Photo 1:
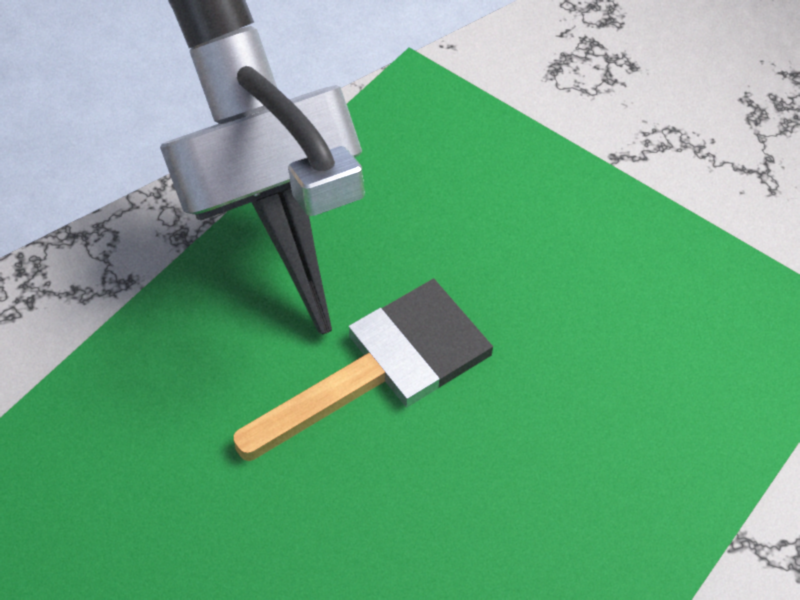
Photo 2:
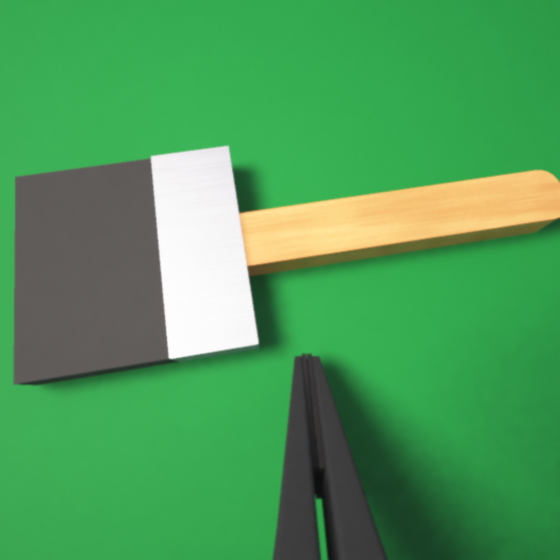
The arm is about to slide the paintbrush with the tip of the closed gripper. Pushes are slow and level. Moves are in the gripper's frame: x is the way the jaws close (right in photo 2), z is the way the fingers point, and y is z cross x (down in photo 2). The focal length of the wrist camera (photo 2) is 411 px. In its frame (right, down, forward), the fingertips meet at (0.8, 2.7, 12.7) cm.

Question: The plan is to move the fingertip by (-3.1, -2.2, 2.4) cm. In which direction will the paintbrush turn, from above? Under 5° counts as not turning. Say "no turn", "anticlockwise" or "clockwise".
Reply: clockwise

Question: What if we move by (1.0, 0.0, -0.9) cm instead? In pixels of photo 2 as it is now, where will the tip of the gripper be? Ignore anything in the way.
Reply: (340, 389)
